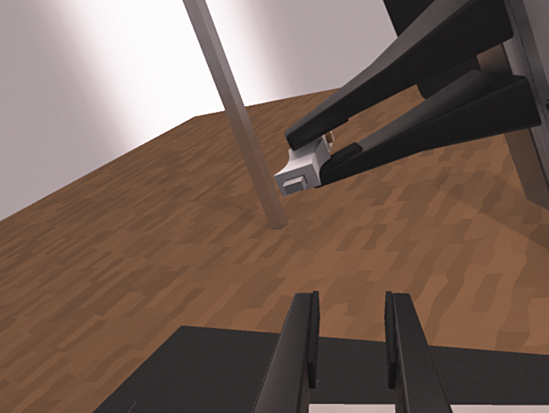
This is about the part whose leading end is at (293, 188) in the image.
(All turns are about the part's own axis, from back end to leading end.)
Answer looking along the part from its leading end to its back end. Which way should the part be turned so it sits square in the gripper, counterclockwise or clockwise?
counterclockwise
